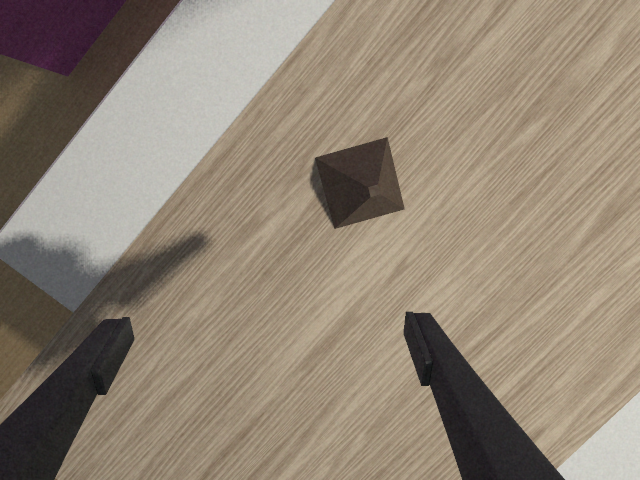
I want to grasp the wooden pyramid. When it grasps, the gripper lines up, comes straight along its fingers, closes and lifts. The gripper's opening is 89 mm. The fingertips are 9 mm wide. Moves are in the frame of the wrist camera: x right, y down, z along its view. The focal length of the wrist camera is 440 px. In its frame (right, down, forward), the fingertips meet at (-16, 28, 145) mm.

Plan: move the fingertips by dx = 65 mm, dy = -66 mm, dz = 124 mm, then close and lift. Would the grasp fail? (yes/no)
no
